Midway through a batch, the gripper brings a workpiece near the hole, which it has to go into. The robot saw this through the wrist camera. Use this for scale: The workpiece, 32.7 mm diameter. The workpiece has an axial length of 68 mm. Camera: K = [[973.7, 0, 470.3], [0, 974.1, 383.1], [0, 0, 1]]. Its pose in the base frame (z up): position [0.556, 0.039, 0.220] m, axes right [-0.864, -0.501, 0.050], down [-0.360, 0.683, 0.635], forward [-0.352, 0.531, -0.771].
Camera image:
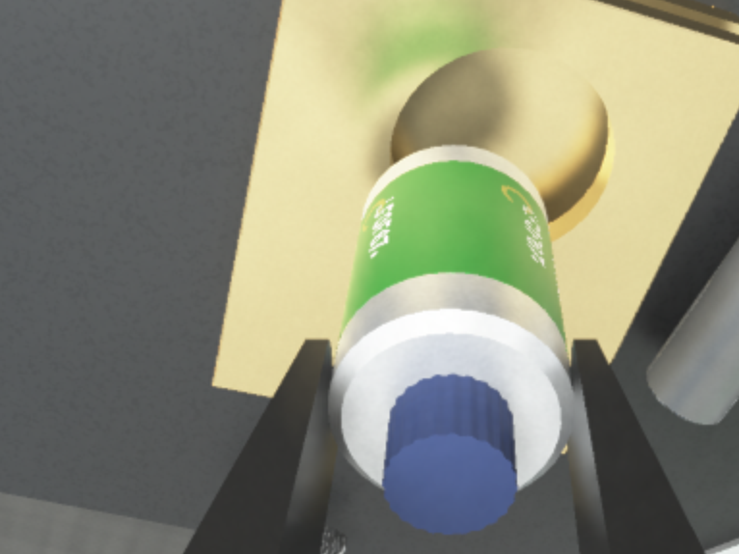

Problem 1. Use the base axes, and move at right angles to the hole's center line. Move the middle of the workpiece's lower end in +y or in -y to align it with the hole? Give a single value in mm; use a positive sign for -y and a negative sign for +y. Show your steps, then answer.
Move right ≈ 9.9 mm, along [-0.81, -0.59, 0.00]
Move away from the camera ≈ -6.3 mm, along [-0.59, 0.81, 0.00]
y: 9.9 × -0.59 + -6.3 × 0.81 = -10.9 mm
Final answer: 10.9
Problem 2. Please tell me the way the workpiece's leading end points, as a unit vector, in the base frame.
[-0.07, 0.03, -1.00]
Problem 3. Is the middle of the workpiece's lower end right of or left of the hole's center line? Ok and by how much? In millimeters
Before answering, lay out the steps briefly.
Leading end at (454, 228), hole at (502, 159)
Gap along the axis ≈ 11.9 mm
Pushed straight in, it lands at (452, 196)
Its miss has a component of 53.9 px left
Scale that way ≈ 5.44 px/mm
Offset = 53.9 / 5.44 = 9.9 mm
Final answer: 9.9 mm left
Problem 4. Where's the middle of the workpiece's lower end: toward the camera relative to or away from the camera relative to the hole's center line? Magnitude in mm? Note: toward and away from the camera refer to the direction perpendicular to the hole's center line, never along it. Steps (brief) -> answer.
Leading end at (454, 228), hole at (502, 159)
Gap along the axis ≈ 11.9 mm
Pushed straight in, it lands at (452, 196)
Its miss has a component of 30.8 px away from the camera
Scale that way ≈ 4.91 px/mm
Offset = 30.8 / 4.91 = 6.3 mm
Final answer: 6.3 mm away
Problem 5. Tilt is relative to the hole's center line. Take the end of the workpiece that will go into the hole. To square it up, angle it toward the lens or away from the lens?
Toward the lens
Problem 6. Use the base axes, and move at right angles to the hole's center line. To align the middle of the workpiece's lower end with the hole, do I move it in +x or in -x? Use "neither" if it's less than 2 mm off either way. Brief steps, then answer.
Move right ≈ 9.9 mm, along [-0.81, -0.59, 0.00]
Move away from the camera ≈ -6.3 mm, along [-0.59, 0.81, 0.00]
x: 9.9 × -0.81 + -6.3 × -0.59 = -4.3 mm
Final answer: -x
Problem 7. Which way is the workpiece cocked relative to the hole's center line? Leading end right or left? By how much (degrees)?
2 deg right
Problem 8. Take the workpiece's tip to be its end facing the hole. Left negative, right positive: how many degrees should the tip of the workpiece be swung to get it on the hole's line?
-2°
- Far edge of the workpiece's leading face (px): (463, 298)
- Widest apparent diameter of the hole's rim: 225 px
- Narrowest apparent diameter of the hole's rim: 205 px
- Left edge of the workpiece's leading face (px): (374, 237)
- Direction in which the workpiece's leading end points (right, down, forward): [0.00, -0.59, 0.81]
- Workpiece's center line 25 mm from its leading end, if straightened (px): (460, 310)
